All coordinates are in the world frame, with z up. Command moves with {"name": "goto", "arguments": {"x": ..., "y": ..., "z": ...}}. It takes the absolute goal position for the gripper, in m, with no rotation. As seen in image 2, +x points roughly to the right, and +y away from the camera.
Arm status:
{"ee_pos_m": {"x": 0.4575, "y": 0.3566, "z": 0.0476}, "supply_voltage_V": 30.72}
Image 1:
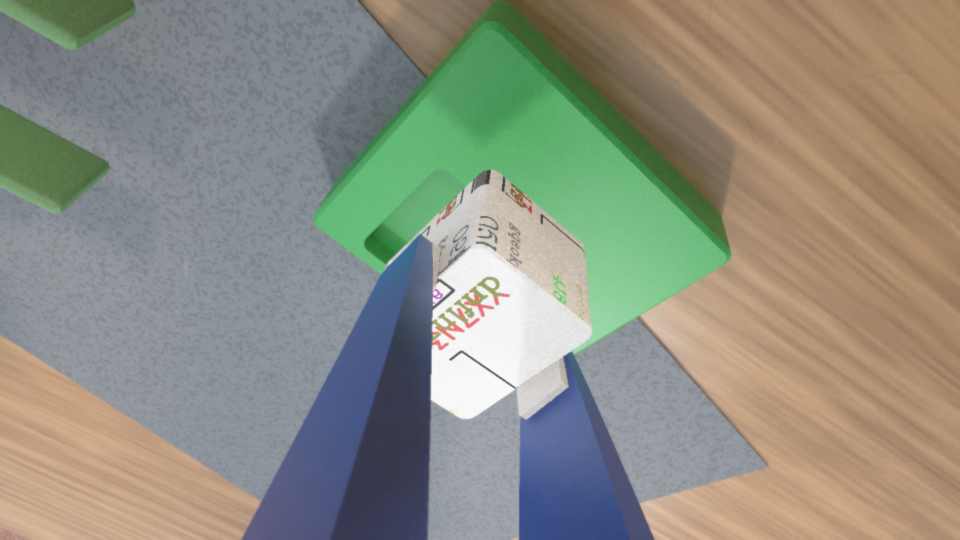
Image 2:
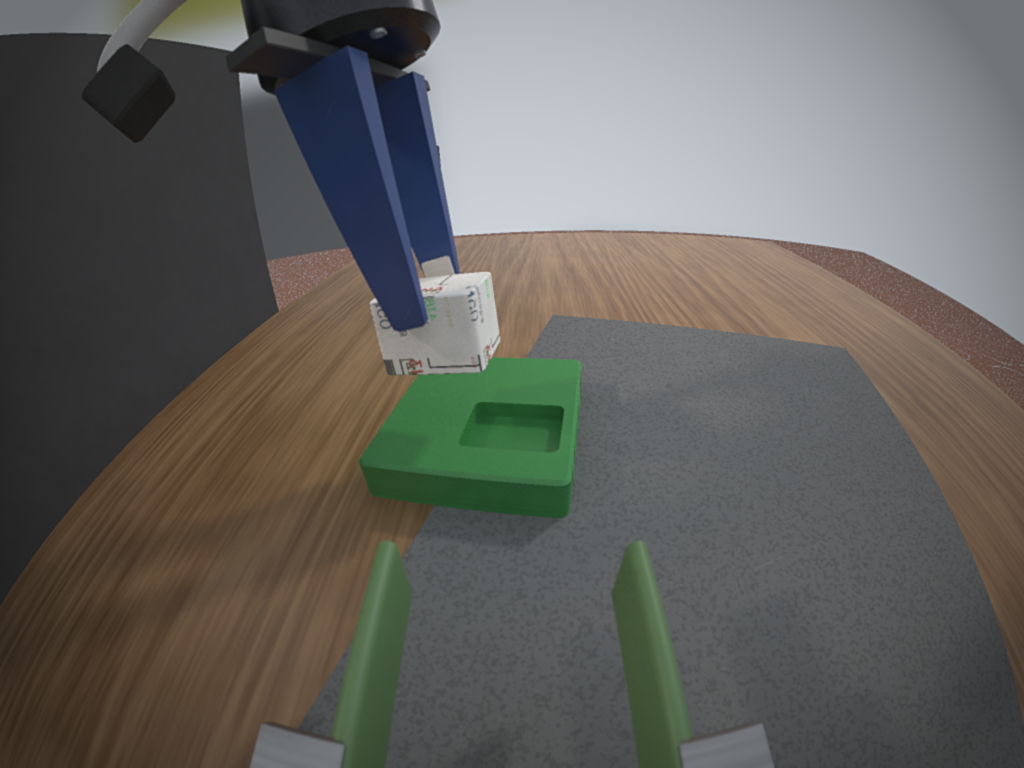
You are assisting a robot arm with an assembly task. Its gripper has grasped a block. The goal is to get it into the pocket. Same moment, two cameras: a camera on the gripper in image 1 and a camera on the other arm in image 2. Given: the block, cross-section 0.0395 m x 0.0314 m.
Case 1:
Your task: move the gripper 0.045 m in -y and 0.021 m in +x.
{"name": "goto", "arguments": {"x": 0.4785, "y": 0.3116, "z": 0.0476}}
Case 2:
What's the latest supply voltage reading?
30.72 V
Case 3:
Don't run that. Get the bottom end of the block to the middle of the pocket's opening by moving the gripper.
{"name": "goto", "arguments": {"x": 0.4828, "y": 0.3510, "z": 0.0171}}
